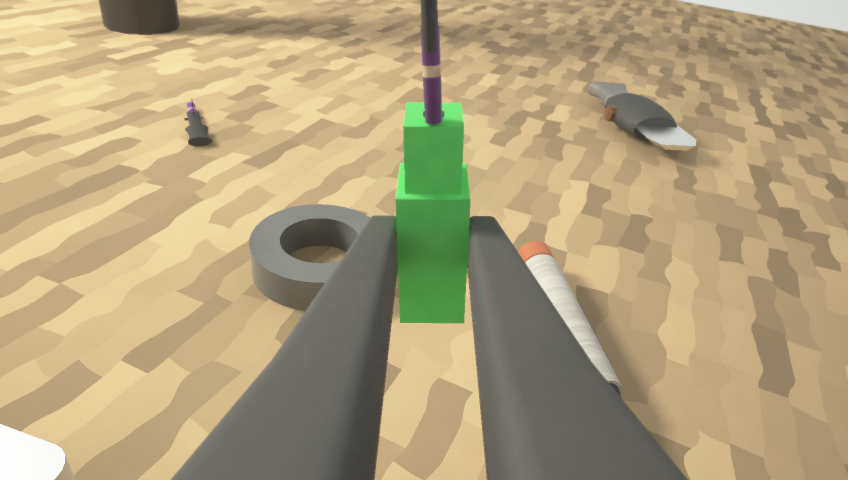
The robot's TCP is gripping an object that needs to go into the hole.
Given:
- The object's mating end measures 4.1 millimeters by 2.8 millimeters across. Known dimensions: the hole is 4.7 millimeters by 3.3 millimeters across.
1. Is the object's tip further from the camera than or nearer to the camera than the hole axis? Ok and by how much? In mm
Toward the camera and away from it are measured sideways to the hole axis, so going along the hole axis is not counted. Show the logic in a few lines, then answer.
Tip at x=433, y=120, hole at x=433, y=114
Gap along the axis ≈ 0.3 mm
Pushed straight in, it lands at x=433, y=122
Its miss has a component of 8.4 px nearer to the camera
Scale that way ≈ 2.22 px/mm
Offset = 8.4 / 2.22 = 3.8 mm
So: Nearer, 3.8 mm

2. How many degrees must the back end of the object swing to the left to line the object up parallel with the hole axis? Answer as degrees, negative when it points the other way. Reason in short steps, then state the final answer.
Tip at x=433, y=120
10 mm back along its center line: x=431, y=56
If it were straight, that would be at x=434, y=57
The difference has a component of 3.1 px to the left
At about 6.6 px/mm, that's 3.1 / 6.6 = 0.5 mm
Its back end leans asin(0.5 / 10) = 3° that way, so its tip points to the right
So: -3

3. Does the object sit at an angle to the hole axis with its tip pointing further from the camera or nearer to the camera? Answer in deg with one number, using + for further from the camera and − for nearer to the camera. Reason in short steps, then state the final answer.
If it were straight, the object would be seen about 69° from end-on
It's seen about 73° from end-on
Its back end leans 73 - 69 = 4° further from the camera, so its tip points nearer to the camera
So: -4

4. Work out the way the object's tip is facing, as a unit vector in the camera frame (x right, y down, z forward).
[0.05, 0.87, 0.49]

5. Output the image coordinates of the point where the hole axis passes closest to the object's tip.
x=433, y=112
